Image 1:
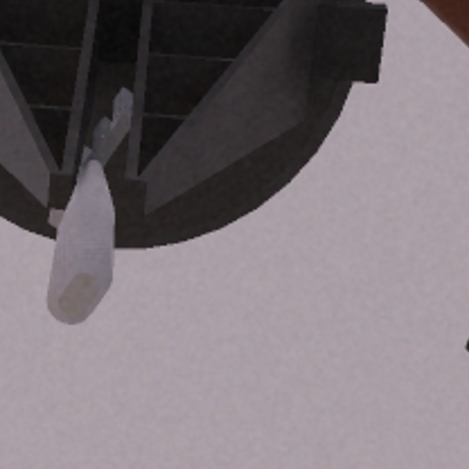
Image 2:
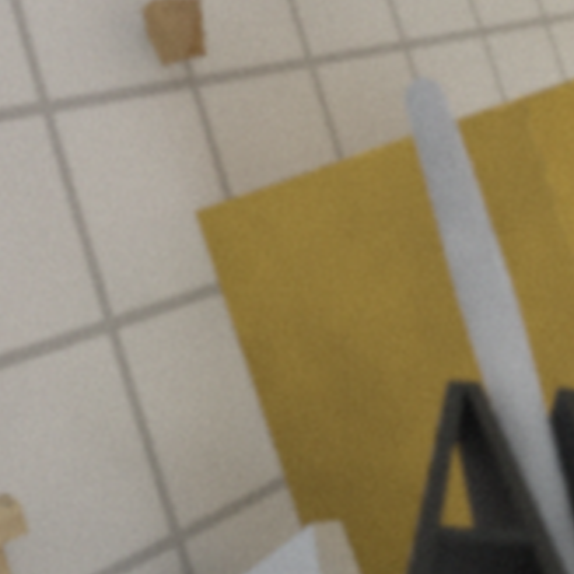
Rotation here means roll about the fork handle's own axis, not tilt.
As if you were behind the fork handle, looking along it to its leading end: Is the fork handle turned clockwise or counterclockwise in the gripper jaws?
Counterclockwise
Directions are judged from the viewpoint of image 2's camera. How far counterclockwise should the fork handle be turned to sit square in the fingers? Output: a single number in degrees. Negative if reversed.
-29.7
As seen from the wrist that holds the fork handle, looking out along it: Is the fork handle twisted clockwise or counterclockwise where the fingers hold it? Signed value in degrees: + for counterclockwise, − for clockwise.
29.7
